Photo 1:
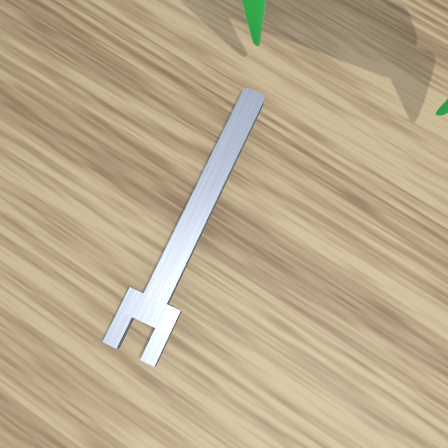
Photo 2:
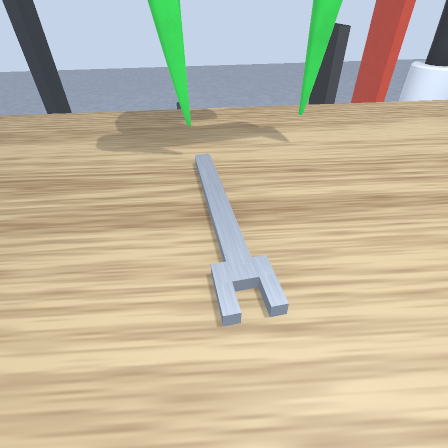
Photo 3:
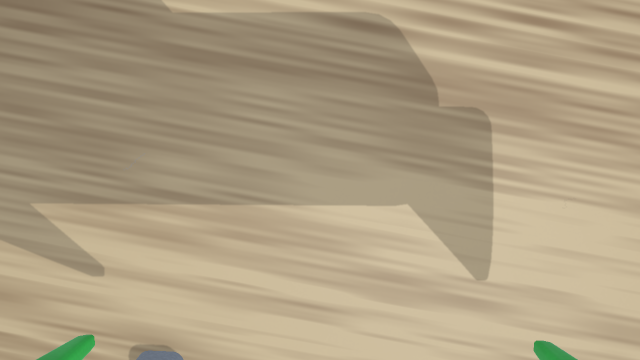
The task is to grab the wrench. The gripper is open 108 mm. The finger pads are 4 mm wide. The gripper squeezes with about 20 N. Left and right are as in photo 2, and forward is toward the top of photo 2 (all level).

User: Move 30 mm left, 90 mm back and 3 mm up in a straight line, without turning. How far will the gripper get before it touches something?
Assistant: All the way
